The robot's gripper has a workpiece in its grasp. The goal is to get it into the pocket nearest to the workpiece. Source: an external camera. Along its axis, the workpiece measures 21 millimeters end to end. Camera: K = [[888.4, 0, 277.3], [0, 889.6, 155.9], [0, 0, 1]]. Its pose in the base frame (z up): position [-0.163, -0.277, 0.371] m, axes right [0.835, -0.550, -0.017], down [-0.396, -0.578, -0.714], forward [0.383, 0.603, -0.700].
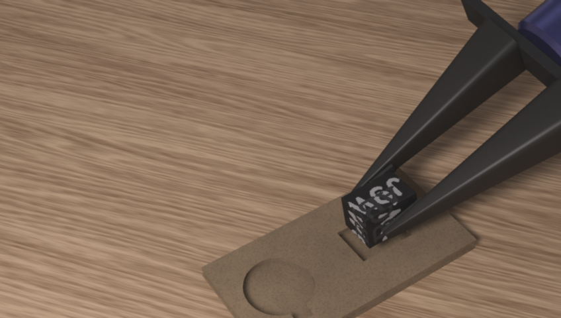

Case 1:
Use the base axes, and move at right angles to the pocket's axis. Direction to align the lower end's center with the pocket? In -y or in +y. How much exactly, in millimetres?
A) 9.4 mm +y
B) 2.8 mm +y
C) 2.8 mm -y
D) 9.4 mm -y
B
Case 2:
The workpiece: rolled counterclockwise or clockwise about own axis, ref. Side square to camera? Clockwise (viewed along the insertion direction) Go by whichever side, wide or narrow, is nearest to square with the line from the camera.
Counterclockwise
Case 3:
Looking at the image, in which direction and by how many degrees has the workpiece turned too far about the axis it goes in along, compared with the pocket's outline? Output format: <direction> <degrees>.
clockwise 3
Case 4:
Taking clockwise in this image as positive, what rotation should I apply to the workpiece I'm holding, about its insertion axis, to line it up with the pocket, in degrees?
-3°
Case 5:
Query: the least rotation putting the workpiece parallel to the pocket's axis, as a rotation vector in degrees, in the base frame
[8, 6, 0]
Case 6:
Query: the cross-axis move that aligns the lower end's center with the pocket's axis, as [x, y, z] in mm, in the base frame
[-2.1, 2.8, 0.0]
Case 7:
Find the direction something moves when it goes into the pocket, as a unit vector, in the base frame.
[0.00, 0.00, -1.00]
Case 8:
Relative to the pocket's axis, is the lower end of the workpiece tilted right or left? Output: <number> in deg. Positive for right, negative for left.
+9
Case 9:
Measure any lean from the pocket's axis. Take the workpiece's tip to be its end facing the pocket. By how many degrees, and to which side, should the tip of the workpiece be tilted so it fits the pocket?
9° to the left
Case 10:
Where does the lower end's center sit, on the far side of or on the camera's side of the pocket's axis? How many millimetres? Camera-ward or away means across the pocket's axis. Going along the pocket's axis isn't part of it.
Camera's side, 0.7 mm
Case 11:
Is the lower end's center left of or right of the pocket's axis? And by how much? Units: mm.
Right, 3.4 mm
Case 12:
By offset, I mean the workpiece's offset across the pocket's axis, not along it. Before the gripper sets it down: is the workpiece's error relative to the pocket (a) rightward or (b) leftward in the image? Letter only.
a
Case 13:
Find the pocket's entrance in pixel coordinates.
[374, 233]
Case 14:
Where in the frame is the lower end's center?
[382, 223]
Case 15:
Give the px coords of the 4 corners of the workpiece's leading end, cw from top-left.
[347, 225], [393, 199], [417, 220], [369, 248]
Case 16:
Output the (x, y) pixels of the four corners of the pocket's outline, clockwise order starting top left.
[337, 233], [385, 207], [412, 234], [363, 261]
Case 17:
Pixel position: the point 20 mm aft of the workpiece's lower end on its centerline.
[378, 196]
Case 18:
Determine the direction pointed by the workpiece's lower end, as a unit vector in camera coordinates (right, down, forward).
[0.17, 0.74, 0.65]
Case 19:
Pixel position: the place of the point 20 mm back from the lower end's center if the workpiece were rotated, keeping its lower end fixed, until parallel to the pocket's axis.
[384, 197]
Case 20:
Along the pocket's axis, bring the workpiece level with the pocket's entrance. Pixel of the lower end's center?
[381, 235]
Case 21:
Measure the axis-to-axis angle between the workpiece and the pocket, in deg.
9°
